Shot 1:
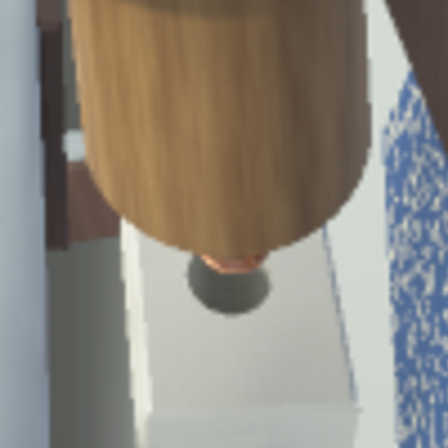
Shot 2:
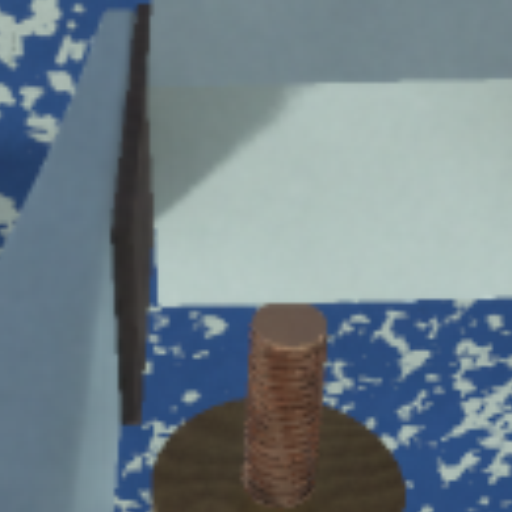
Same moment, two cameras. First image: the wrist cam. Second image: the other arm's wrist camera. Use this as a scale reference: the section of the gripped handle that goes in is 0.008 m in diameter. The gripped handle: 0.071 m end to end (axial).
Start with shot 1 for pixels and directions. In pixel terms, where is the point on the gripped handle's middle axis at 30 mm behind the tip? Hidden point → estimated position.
[222, 73]

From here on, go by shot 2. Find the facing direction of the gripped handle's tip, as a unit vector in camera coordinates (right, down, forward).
[0.04, -0.89, -0.45]

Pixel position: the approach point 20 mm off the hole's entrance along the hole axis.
[317, 380]

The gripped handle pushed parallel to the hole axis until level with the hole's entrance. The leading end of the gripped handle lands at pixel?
[290, 234]

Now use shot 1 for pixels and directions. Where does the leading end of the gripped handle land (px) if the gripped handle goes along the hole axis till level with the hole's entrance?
[230, 300]

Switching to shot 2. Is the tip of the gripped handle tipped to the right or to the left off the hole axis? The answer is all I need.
Right

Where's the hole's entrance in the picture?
[320, 232]

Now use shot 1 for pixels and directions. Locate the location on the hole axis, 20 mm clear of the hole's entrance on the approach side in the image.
[237, 167]

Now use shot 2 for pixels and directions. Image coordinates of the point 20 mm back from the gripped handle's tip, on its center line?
[279, 471]

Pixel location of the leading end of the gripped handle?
[289, 322]

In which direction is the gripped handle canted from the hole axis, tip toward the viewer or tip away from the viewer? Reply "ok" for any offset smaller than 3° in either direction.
Away

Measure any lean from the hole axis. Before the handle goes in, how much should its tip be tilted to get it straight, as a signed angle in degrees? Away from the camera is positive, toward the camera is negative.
-5°

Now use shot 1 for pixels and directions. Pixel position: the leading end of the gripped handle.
[234, 240]

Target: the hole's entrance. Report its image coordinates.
[229, 276]

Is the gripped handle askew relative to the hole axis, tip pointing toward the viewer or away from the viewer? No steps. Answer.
Away

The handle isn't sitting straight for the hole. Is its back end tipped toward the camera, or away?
Toward

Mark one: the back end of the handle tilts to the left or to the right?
left

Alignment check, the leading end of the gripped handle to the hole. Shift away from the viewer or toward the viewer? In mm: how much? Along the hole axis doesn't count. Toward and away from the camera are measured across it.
Away, 2.9 mm
